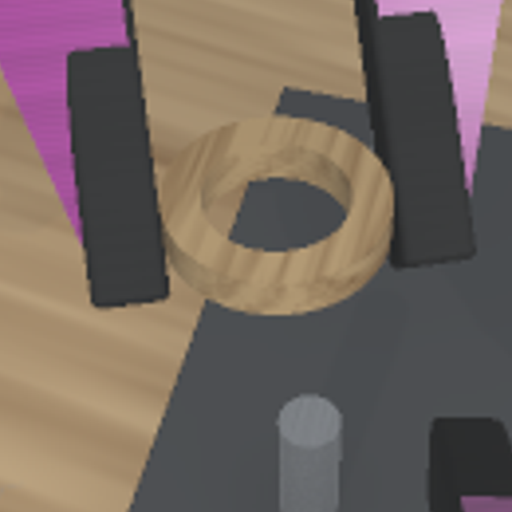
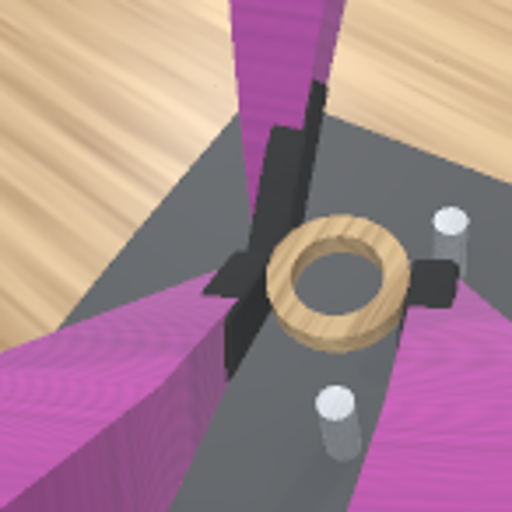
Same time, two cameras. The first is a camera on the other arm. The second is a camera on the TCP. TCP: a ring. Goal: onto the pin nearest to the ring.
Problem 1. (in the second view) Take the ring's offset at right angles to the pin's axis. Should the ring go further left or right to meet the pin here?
left
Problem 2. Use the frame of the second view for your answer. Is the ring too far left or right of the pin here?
right
